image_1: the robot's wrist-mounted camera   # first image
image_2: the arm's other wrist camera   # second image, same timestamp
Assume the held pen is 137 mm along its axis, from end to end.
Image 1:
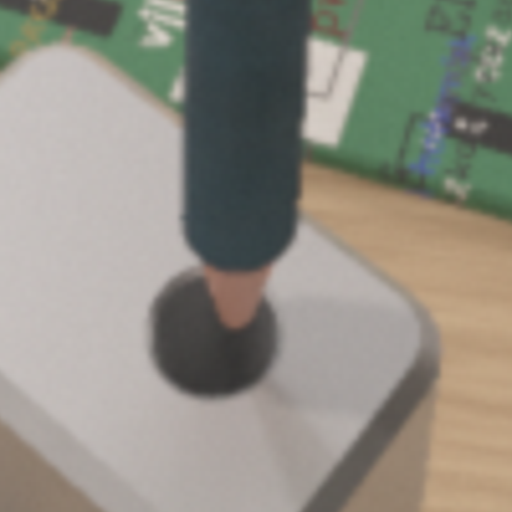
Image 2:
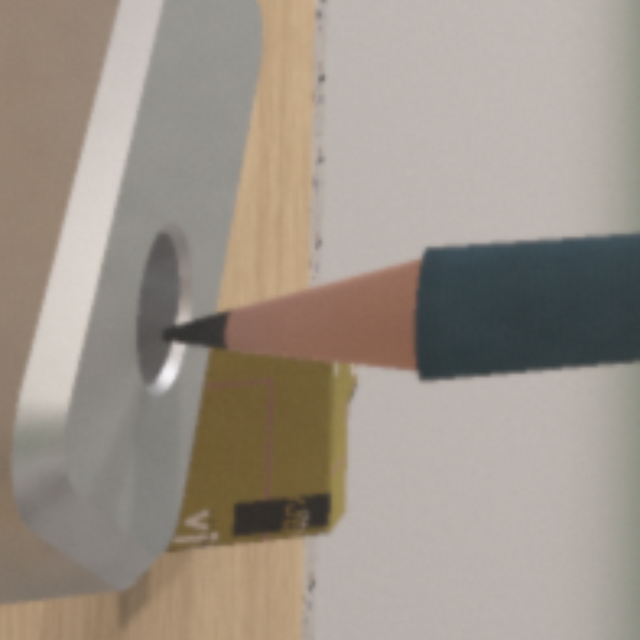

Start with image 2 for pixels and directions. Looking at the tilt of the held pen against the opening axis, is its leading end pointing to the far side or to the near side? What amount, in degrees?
0°

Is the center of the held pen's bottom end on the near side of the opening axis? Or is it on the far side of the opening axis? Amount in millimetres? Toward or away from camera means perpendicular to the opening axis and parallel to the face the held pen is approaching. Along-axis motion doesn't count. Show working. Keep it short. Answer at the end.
Image 2: leading end at (164, 334), opening at (165, 307)
Image 1: leading end at (235, 339), opening at (215, 329)
Let g be the gap along the axis, d the offset away from image 2's camera, and s the offset downward in image 2
s ≈ 1.5 mm
In image 2 it looks 0.1 mm out along the axis: 0.96 g + 0.28 d = 0.1
In image 1 it looks -0.6 mm out along the axis: 0.5 g + 0.82 d - 0.27 s = -0.6
Solving: g = 0.2 mm, d = -0.4 mm
Answer: near side, 0.4 mm
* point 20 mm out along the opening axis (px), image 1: (221, 146)
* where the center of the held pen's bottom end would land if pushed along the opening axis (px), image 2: (161, 334)
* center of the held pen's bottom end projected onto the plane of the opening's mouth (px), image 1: (235, 341)
